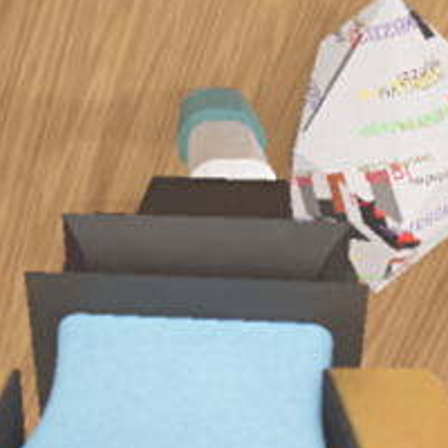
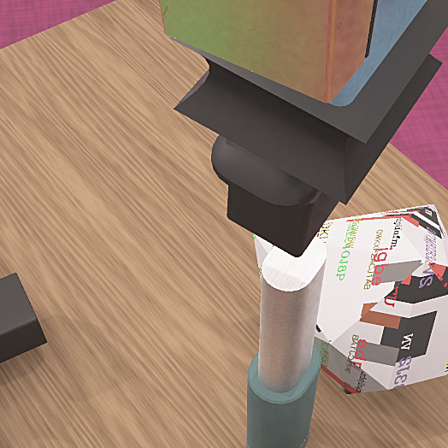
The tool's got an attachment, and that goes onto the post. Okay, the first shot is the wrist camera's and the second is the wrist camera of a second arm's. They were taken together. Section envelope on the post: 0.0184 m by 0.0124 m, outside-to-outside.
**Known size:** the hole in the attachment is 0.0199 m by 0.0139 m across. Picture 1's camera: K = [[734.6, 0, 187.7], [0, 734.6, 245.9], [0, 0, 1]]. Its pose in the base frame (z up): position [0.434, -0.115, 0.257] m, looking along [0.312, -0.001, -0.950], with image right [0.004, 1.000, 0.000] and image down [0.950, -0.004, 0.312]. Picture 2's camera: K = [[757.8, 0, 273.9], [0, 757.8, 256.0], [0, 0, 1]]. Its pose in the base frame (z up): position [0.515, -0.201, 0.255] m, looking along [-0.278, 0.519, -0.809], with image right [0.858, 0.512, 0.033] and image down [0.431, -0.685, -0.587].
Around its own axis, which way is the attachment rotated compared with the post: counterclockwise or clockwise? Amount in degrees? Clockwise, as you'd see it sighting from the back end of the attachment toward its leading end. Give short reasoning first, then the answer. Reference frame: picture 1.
Across its leading end, its midline runs from (150, 223) to (288, 227)
Matched to the post, that would run from (150, 223) to (288, 227)
So it's rolled about 0°
=> 0 deg
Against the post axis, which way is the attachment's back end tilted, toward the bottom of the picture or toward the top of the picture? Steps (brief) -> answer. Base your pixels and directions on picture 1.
Leading end at (219, 225)
50 mm back along its center line: (193, 405)
If it were straight, that would be at (237, 359)
The difference has a component of 48.2 px toward the bottom of the picture
At about 8.3 px/mm, that's 48.2 / 8.3 = 5.8 mm
Its back end leans asin(5.8 / 50) = 7° that way, so its leading end points toward the top of the picture
=> down
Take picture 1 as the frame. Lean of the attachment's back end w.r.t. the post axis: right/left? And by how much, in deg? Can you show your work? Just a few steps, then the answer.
Leading end at (219, 225)
50 mm back along its center line: (193, 405)
If it were straight, that would be at (237, 359)
The difference has a component of 43.4 px left
At about 9.3 px/mm, that's 43.4 / 9.3 = 4.7 mm
Its back end leans asin(4.7 / 50) = 5° that way, so its leading end points right
=> 5 deg left
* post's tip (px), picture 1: (232, 189)
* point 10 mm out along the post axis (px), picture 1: (235, 201)
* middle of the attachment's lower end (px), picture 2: (291, 197)
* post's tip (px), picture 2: (294, 260)
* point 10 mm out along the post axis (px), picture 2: (297, 234)
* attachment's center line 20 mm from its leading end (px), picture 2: (302, 138)
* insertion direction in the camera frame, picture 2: [-0.03, 0.59, 0.81]
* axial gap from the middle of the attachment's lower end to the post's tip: 26.6 mm
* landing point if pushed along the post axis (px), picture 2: (285, 271)
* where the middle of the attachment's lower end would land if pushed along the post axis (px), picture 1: (213, 188)
